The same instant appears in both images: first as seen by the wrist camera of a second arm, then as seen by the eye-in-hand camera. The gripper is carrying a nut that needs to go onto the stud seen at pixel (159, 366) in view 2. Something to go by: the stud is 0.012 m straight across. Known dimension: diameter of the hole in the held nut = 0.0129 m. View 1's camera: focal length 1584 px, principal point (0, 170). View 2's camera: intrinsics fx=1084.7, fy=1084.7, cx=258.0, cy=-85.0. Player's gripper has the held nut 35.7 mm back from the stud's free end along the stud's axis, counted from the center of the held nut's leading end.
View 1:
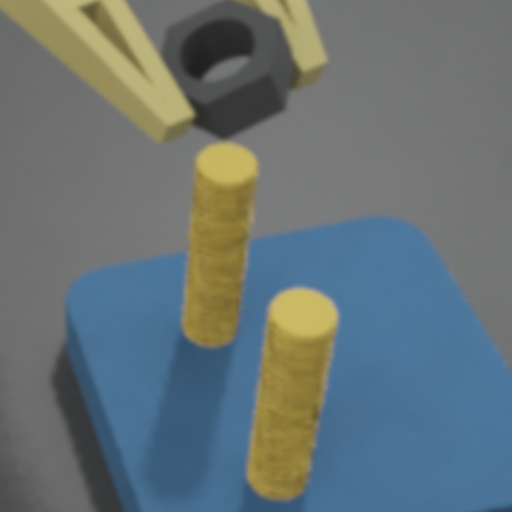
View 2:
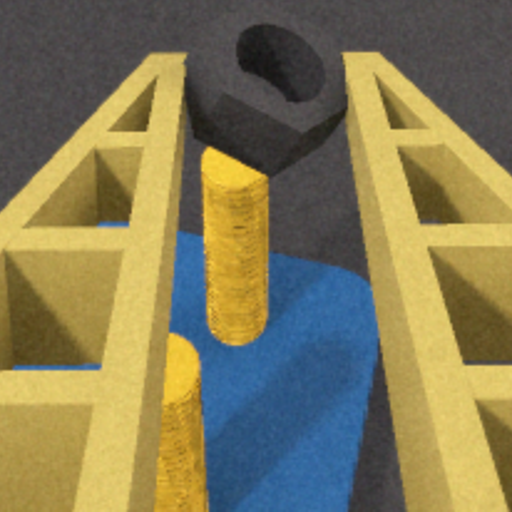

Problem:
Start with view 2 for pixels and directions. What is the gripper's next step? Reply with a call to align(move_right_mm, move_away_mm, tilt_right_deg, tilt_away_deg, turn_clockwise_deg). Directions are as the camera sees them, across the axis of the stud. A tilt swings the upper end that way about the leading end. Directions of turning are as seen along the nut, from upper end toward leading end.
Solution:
align(-14.1, -15.3, -23, 5, 0)
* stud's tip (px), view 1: (227, 162)
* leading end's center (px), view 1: (234, 87)
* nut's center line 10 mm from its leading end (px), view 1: (217, 50)
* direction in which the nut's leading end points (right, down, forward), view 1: [0.39, 0.57, 0.72]
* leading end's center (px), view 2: (250, 109)
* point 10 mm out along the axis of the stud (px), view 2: (155, 326)
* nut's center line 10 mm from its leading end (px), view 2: (280, 63)
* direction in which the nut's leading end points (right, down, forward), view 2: [-0.40, 0.70, 0.59]
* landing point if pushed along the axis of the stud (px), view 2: (250, 269)
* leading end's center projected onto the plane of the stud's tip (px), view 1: (219, 239)
